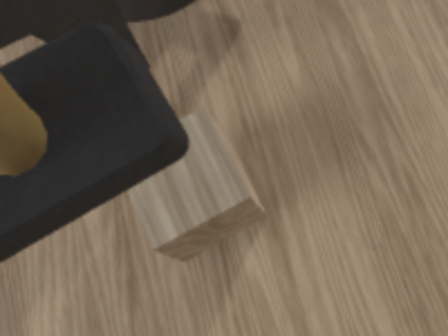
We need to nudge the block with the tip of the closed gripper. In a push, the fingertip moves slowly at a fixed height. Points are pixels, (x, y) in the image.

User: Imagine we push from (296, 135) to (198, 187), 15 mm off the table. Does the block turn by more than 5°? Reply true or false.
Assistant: false

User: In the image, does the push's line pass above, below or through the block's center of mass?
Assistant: Through it

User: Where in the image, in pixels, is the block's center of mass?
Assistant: (194, 186)
